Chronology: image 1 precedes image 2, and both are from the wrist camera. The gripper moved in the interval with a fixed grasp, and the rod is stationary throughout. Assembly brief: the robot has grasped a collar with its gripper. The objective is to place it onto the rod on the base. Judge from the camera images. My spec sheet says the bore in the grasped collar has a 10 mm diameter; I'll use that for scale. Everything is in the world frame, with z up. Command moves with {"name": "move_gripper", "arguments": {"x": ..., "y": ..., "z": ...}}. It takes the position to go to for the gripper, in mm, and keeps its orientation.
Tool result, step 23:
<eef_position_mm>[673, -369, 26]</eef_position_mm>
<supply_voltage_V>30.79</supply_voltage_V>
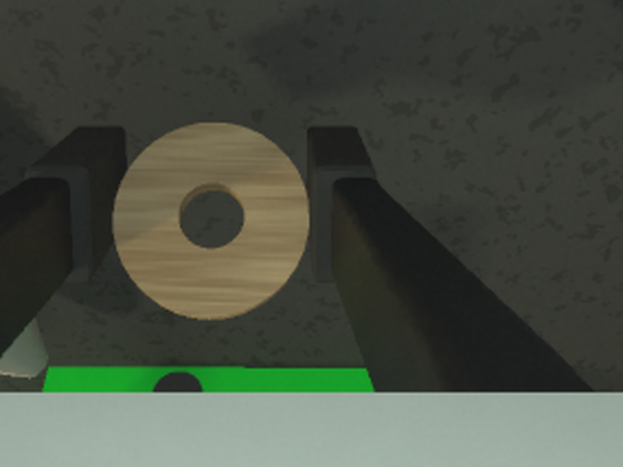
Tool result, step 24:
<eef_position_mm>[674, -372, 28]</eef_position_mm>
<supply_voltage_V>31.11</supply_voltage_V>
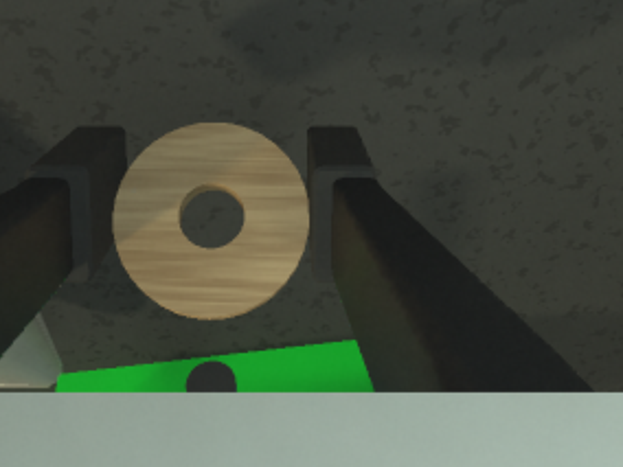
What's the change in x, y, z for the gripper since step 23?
[1, -3, 2]
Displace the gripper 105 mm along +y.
{"name": "move_gripper", "arguments": {"x": 674, "y": -267, "z": 28}}
